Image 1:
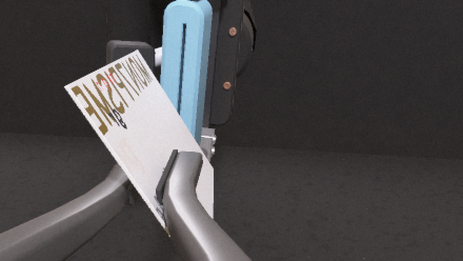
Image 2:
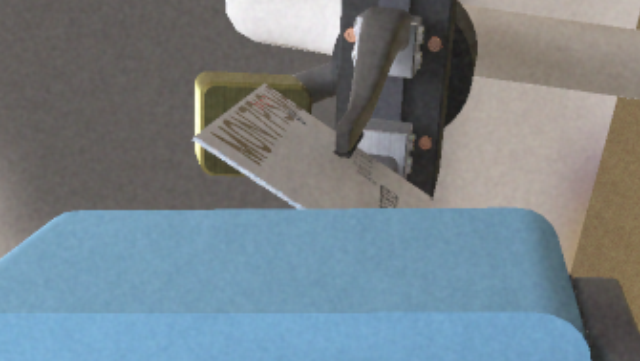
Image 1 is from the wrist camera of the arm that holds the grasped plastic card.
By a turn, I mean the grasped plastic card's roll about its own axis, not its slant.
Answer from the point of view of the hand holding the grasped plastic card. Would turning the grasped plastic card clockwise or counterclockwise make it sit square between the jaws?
clockwise

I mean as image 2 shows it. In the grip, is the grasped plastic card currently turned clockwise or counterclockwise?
clockwise

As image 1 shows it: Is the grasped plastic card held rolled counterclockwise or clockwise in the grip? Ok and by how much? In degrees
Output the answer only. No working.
counterclockwise, 30.1 deg

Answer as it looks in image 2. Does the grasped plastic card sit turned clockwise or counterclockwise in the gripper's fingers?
clockwise
